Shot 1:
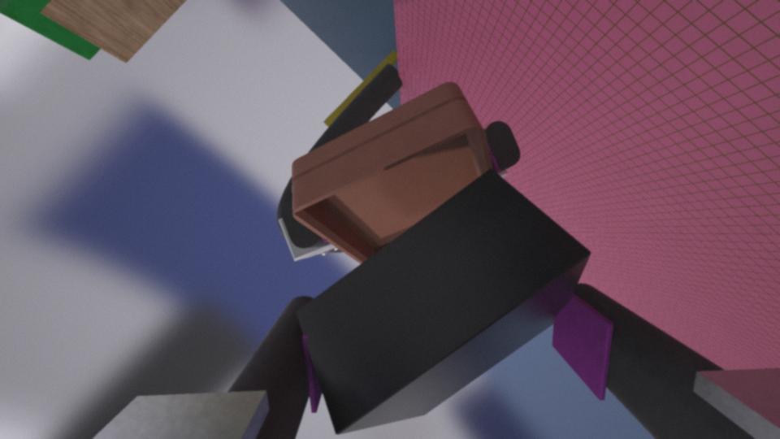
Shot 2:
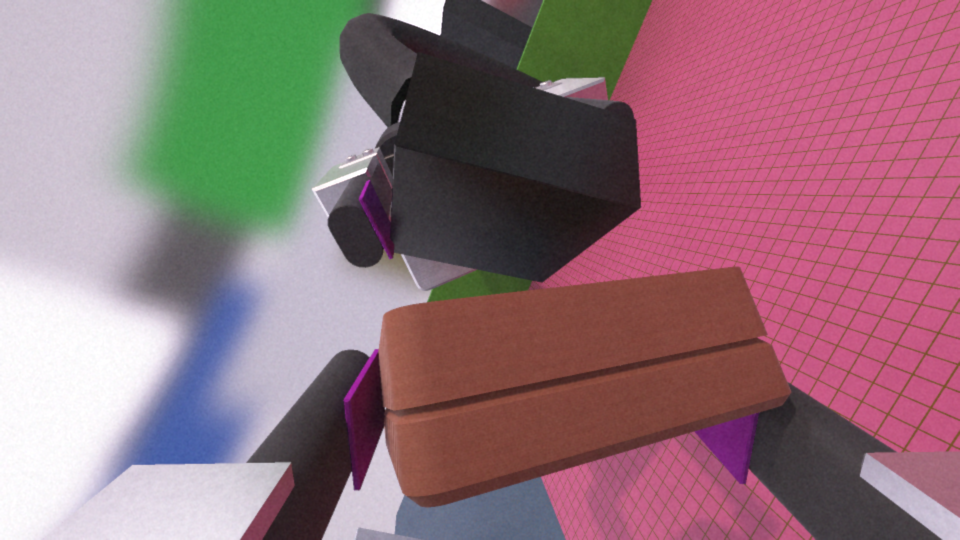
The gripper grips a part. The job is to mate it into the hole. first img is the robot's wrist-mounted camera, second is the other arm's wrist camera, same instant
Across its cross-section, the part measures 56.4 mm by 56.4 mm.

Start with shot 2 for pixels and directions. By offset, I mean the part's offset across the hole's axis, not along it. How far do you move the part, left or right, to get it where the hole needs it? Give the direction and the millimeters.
3 mm right

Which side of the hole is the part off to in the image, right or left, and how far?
Left, 3 mm

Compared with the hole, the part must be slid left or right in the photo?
Right

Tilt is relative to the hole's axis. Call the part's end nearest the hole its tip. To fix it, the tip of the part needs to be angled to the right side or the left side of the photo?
It needs to be angled to the right side.

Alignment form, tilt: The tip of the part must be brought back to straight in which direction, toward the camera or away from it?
The tip must be brought back 7° away from the camera.

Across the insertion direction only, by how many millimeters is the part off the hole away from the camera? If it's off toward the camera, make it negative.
+10 mm

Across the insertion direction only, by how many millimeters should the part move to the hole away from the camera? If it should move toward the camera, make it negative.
-10 mm

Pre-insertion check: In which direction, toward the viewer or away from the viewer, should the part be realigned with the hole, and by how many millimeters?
Toward the viewer, 10 mm
